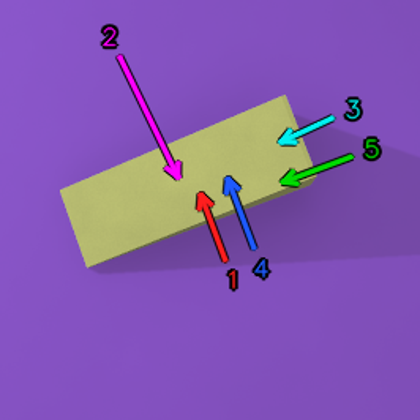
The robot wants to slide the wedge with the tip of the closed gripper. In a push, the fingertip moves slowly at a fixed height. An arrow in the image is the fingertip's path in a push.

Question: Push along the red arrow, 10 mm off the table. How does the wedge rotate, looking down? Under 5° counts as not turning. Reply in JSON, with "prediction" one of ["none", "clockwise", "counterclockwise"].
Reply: {"prediction": "clockwise"}
